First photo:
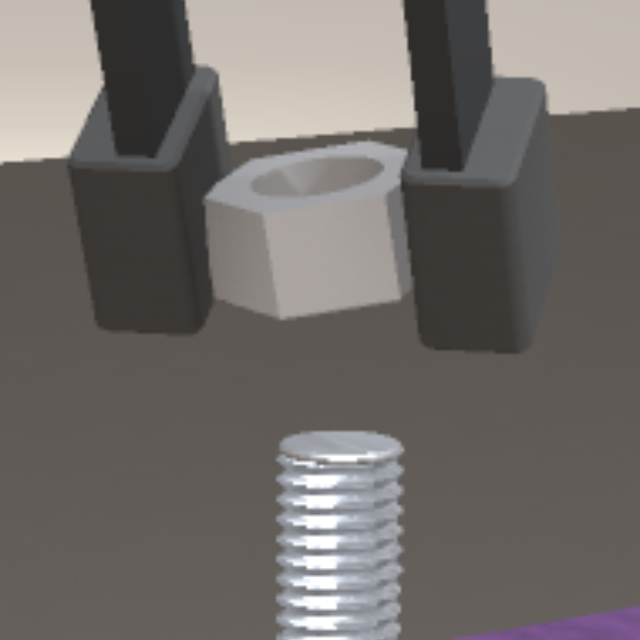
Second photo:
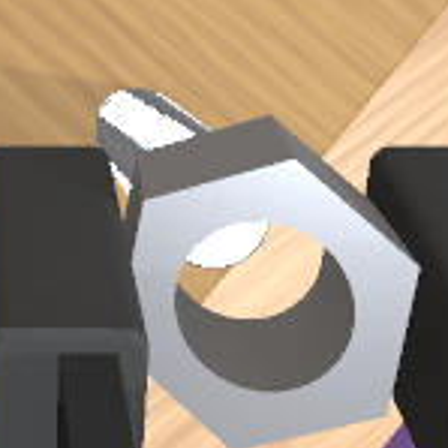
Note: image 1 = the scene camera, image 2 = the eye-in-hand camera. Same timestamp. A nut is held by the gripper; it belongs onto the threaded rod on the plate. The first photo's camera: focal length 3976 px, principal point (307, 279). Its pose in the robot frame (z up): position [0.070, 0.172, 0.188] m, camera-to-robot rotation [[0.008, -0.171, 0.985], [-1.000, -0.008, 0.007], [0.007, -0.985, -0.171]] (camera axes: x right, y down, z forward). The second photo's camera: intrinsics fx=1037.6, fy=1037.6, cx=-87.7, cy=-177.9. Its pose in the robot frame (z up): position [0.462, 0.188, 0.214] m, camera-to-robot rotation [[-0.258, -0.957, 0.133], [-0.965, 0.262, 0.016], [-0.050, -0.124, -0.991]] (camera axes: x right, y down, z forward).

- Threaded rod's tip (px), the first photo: (340, 442)
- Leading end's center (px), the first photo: (333, 281)
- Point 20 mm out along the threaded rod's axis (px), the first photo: (342, 231)
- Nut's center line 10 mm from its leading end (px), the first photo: (317, 178)
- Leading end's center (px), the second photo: (242, 244)
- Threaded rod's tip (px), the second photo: (211, 207)
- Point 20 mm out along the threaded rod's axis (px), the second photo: (272, 270)
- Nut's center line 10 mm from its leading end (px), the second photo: (263, 305)
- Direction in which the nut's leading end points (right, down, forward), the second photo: [0.17, -0.04, 0.99]
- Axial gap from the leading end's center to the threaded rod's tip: 15.2 mm
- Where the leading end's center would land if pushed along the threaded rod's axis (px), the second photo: (200, 200)
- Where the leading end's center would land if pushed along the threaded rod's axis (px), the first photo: (331, 440)
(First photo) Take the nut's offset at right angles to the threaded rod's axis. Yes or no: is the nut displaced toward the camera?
No
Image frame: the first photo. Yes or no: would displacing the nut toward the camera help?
Yes
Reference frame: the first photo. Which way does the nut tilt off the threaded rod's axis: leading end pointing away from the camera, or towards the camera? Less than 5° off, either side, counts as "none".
Away
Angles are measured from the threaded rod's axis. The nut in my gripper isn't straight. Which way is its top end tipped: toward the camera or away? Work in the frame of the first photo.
Toward the camera.
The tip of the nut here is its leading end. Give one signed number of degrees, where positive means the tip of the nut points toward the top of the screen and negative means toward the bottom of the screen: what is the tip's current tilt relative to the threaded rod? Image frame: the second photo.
9.4
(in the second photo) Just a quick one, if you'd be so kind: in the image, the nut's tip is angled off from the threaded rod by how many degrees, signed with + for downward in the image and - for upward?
-9.4°
